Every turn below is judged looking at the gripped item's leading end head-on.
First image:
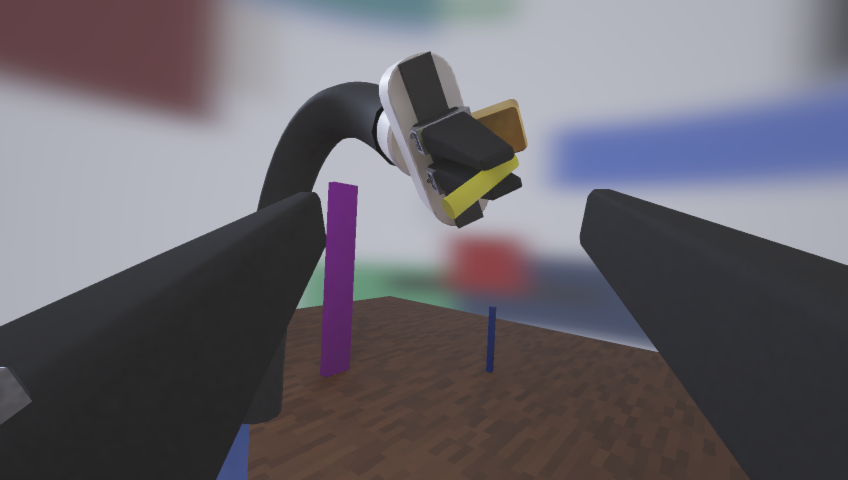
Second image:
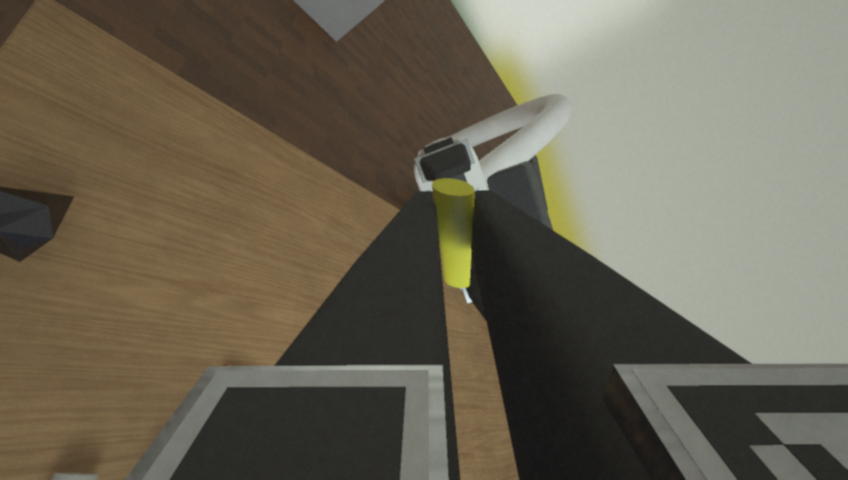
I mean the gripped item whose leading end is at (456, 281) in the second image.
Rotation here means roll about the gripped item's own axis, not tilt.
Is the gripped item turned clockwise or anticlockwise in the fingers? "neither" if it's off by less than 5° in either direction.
Anticlockwise

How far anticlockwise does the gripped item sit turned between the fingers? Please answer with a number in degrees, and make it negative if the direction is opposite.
15
